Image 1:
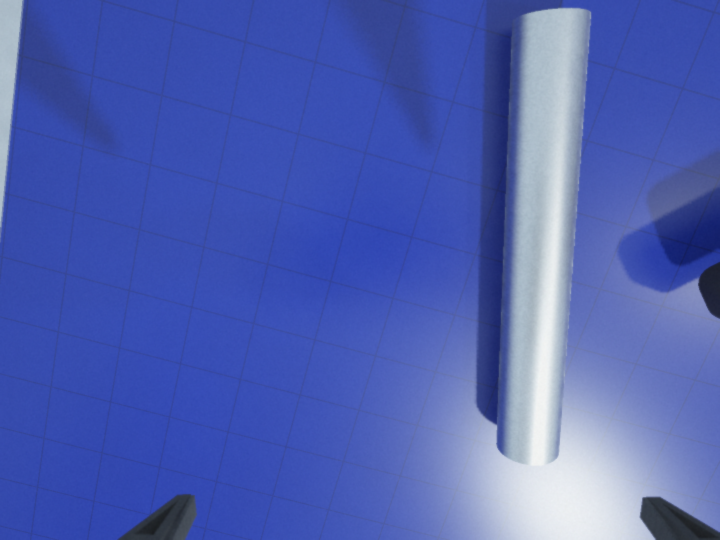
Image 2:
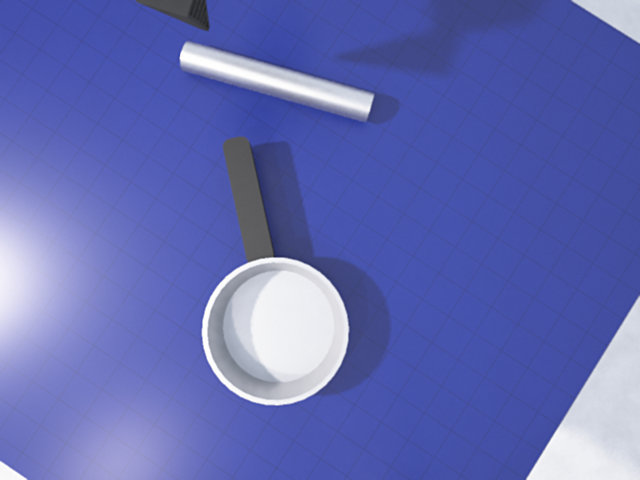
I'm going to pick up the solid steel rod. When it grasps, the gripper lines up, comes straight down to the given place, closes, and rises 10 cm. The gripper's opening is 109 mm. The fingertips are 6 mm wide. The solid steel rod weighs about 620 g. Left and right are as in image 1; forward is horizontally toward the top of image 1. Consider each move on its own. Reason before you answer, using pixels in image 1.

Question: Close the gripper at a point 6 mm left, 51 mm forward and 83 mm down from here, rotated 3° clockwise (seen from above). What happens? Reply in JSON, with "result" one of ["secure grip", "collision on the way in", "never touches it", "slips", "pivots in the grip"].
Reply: Open fingertips: (244, 232) and (530, 245)
Their height above the table: 11 mm
Way in: a finger hits the solid steel rod at (549, 246).
Answer: {"result": "collision on the way in"}

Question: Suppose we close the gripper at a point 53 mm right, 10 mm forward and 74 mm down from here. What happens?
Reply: Open fingertips: (396, 352) and (684, 349)
Their height above the table: 20 mm
Way in: clear.
The fingers overlap it by 5 mm from their tips.
They meet a corner or a slope.
That's too steep for friction to hold.
Answer: It slips out of the fingers as they lift.

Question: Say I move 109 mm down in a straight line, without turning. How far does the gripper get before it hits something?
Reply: Path of the gripper's tip: (415, 505) to (395, 339)
Height above the table: 94 mm to -15 mm
After 70 mm, a finger hits the solid steel rod at (545, 384).
Answer: About 70 mm
